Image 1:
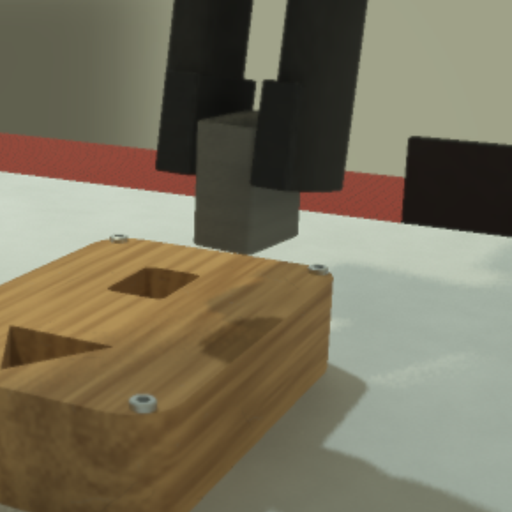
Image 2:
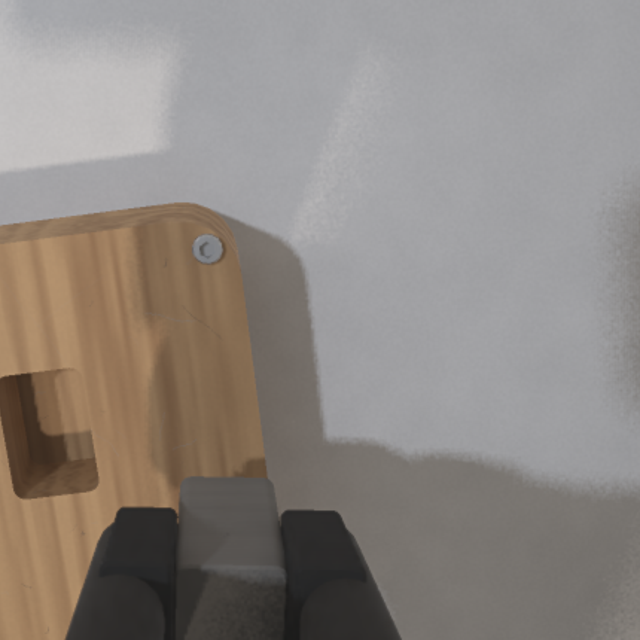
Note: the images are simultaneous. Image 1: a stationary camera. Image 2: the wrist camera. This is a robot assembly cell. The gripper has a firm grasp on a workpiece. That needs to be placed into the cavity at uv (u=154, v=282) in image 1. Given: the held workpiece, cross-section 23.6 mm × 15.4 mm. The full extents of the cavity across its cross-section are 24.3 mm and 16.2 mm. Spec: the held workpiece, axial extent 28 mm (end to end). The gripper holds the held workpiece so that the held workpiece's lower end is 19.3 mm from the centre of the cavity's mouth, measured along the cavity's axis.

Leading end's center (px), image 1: x=246, y=240
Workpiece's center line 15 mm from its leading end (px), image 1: x=249, y=176
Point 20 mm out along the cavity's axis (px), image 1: x=156, y=207
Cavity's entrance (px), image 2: x=47, y=434
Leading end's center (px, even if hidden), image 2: x=225, y=542
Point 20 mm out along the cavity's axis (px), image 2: x=26, y=481
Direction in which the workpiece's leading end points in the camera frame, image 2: [0.00, -0.17, 0.99]
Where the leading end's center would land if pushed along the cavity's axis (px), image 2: x=224, y=490
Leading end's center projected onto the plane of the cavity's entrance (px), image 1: x=242, y=319

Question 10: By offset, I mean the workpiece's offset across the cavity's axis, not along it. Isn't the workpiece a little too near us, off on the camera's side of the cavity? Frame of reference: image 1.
Yes

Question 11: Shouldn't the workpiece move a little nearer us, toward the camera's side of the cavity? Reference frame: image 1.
No

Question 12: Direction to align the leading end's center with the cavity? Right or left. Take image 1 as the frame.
Left

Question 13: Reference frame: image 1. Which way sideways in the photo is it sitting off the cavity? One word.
right

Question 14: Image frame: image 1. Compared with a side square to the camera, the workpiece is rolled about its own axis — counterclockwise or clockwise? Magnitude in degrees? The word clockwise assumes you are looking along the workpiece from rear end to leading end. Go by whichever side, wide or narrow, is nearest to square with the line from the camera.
30° clockwise

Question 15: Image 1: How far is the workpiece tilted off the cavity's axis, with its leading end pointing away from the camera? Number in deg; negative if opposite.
0

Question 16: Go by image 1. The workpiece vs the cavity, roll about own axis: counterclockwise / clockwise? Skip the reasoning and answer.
Clockwise

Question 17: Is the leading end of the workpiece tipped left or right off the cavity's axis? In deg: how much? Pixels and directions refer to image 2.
0°
